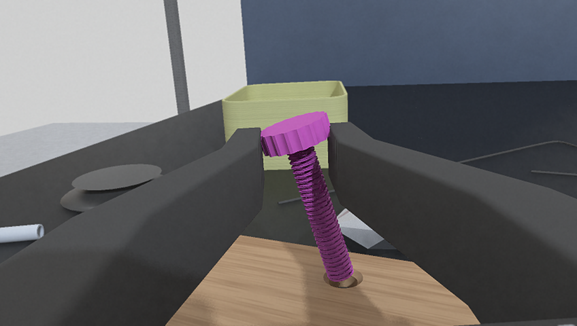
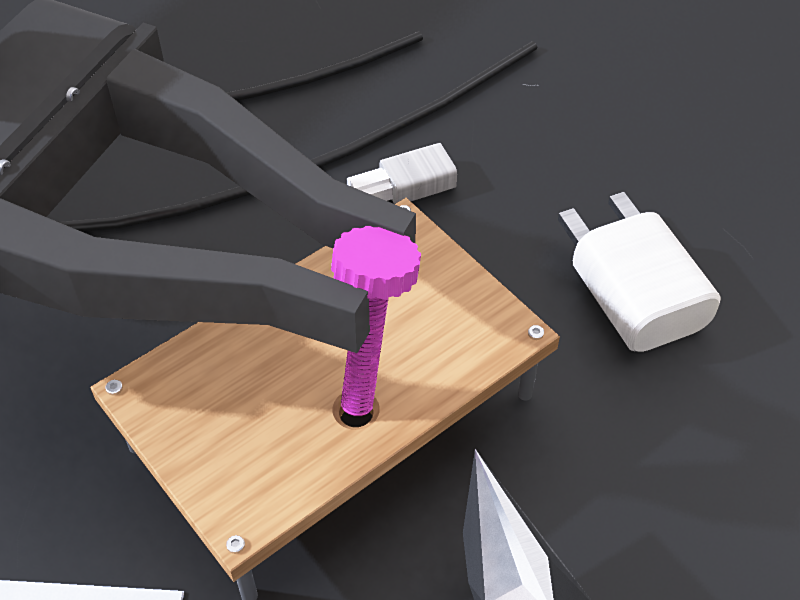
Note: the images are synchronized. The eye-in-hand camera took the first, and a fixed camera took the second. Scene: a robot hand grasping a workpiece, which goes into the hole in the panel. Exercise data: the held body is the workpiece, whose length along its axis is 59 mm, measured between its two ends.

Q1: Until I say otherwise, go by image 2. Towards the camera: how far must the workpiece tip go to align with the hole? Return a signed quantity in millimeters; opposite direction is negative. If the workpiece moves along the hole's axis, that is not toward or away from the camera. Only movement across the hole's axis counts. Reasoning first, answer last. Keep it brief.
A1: Image 2: bottom at (356, 405), hole at (356, 409)
Image 1: bottom at (341, 274), hole at (343, 277)
Let g be the gap along the axis, d the offset away from image 2's camera, and s the offset to the right in image 2
s ≈ 0.3 mm
In image 2 it looks 1.3 mm out along the axis: 0.52 g + 0.85 d = 1.3
In image 1 it looks 1.0 mm out along the axis: 0.86 g - 0.31 d + 0.41 s = 1.0
Solving: g = 1.3 mm, d = 0.7 mm
Answer: 0.7
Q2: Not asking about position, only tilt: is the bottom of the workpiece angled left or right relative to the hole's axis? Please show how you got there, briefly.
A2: Bottom at (356, 405)
50 mm back along its center line: (374, 276)
If it were straight, that would be at (351, 306)
The difference has a component of 24.3 px right
At about 3.67 px/mm, that's 24.3 / 3.67 = 6.6 mm
Its top leans asin(6.6 / 50) = 8° that way, so its bottom points left
Answer: Left
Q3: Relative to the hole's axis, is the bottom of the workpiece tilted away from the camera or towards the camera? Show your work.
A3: If it were straight, the workpiece would be seen about 32° from end-on
It's seen about 45° from end-on
Its top leans 45 - 32 = 13° away from the camera, so its bottom points towards the camera
Answer: Towards
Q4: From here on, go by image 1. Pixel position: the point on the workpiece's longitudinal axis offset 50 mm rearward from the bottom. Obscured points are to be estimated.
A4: (299, 147)
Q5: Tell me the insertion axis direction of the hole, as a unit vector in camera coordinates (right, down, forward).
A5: [0.05, 0.96, 0.27]
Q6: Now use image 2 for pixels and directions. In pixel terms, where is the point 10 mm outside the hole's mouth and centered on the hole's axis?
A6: (355, 391)
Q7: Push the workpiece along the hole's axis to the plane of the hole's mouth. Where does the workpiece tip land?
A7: (356, 407)
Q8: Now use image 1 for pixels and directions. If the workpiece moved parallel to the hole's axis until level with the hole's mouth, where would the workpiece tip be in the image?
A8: (341, 277)
